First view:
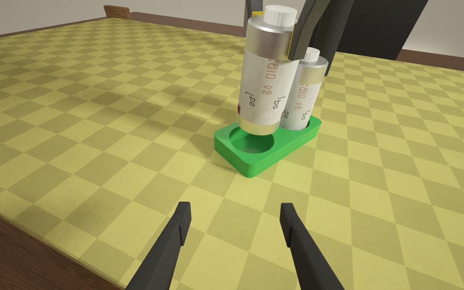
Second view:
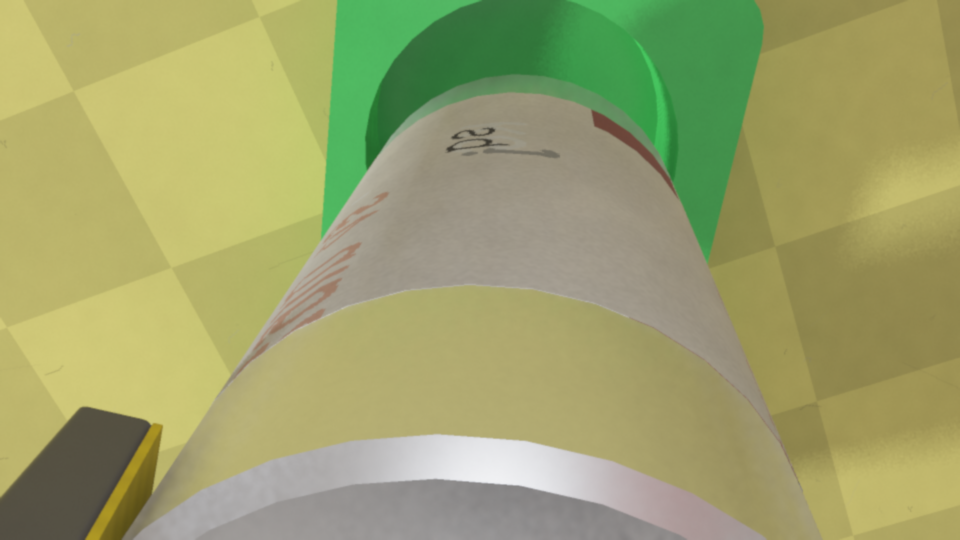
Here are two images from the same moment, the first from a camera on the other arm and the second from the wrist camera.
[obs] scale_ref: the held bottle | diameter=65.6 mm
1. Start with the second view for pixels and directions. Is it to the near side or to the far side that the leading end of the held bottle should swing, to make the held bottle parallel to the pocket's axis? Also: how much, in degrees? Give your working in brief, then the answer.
If it were straight, the held bottle would be seen about 21° from end-on
It's seen about 19° from end-on
Its back end leans 21 - 19 = 2° to the near side, so its leading end points to the far side
=> near side, 2 degrees
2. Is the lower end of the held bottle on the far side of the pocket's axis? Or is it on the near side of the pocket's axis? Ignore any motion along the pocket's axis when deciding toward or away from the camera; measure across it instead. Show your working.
The second view: leading end at (518,230), pocket at (521,156)
The first view: leading end at (257,121), pocket at (251,138)
Let g be the gap along the axis, d the offset away from the second view's camera, and s the offset to the right in the second view
s ≈ -2.6 mm
In the second view it looks 15.1 mm out along the axis: 0.29 g + 0.96 d + 0.02 s = 15.1
In the first view it looks 25.7 mm out along the axis: 0.79 g + 0.55 d + 0.27 s = 25.7
Solving: g = 28.4 mm, d = 7.2 mm
=> far side
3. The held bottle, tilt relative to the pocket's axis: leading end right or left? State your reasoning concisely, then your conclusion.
Leading end at (518,230)
50 mm back along its center line: (508,333)
If it were straight, that would be at (530,342)
The difference has a component of 20.6 px left
At about 6.24 px/mm, that's 20.6 / 6.24 = 3.3 mm
Its back end leans asin(3.3 / 50) = 4° that way, so its leading end points right
=> right
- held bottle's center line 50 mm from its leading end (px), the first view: (263,93)
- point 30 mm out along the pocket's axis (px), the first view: (253,122)
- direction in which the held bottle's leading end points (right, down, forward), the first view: [-0.08, 0.71, 0.70]
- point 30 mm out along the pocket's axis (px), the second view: (527,198)
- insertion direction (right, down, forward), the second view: [0.00, -0.40, 0.92]
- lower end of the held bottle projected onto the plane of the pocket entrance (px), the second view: (514,186)
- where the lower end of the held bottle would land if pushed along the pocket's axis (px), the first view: (255,136)
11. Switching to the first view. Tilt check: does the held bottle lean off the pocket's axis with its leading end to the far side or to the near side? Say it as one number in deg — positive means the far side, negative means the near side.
4
